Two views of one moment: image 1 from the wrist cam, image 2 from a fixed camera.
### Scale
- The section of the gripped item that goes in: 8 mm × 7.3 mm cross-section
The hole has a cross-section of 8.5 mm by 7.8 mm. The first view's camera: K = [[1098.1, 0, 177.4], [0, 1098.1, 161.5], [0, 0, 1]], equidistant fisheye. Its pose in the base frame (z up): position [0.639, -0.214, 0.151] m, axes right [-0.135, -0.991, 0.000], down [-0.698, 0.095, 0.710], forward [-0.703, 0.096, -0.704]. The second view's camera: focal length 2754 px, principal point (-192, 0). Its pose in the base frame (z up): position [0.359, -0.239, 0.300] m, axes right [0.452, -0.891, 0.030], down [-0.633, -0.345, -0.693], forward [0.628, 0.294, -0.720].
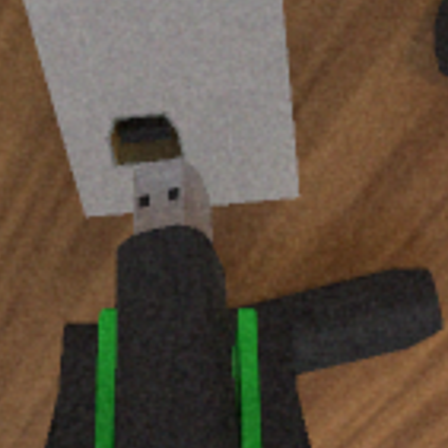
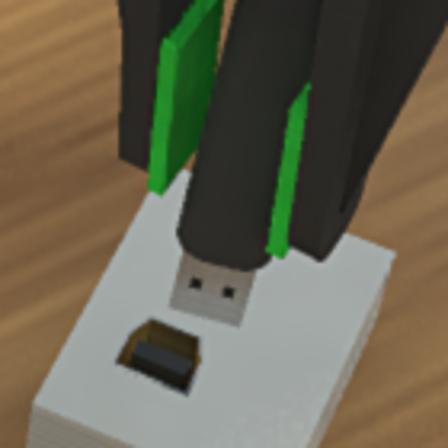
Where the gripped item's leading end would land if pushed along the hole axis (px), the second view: (197, 348)
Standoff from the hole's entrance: 10 mm
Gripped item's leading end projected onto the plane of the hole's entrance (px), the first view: (168, 123)
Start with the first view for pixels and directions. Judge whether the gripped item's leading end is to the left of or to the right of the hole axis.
Right
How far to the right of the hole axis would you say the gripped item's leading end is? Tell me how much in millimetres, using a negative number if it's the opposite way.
3
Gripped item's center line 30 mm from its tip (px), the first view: (176, 401)
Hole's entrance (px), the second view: (162, 352)
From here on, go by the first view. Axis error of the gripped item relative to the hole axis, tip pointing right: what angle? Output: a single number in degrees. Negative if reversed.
-2
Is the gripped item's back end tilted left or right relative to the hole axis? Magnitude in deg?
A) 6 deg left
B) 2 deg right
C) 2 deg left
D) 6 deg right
B
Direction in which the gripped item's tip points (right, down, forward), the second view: [-0.06, 0.68, 0.73]
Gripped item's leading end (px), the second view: (209, 293)
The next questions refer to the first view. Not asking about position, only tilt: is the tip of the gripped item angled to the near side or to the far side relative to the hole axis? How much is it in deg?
0 deg
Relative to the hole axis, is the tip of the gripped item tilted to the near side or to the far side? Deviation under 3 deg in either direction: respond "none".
none
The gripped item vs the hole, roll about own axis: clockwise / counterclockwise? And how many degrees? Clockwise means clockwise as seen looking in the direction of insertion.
Counterclockwise, 10 deg
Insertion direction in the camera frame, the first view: [0.00, -0.71, 0.70]
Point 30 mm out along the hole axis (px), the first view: (139, 336)
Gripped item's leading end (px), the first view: (167, 182)
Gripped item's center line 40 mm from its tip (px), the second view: (278, 49)
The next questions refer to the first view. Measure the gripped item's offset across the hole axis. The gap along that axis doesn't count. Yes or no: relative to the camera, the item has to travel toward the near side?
No
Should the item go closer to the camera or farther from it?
Farther
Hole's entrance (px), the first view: (144, 139)
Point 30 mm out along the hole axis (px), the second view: (198, 178)
